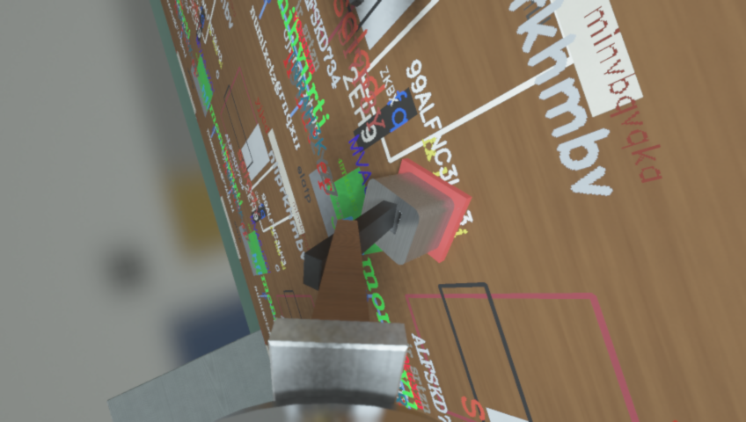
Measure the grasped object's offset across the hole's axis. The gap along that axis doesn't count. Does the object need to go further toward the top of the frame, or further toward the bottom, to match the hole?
Further toward the bottom
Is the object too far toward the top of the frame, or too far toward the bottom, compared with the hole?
Too far toward the top
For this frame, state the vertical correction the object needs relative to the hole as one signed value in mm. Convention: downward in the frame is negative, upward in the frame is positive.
-5.3 mm
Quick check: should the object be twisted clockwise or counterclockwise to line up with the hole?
clockwise
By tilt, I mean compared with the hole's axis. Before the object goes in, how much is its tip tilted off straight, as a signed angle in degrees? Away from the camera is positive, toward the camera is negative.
+18.7°
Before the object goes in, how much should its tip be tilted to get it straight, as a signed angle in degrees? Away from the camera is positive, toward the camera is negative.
-18.7°
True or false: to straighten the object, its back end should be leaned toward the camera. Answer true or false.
false
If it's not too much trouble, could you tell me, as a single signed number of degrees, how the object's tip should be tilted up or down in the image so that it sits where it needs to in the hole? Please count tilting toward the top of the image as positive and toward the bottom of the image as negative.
-11.0°
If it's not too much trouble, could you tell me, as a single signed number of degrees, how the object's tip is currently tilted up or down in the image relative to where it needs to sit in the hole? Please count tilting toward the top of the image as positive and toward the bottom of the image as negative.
+11.0°
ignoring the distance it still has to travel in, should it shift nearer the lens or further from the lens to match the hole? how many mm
further from the lens, 1.7 mm
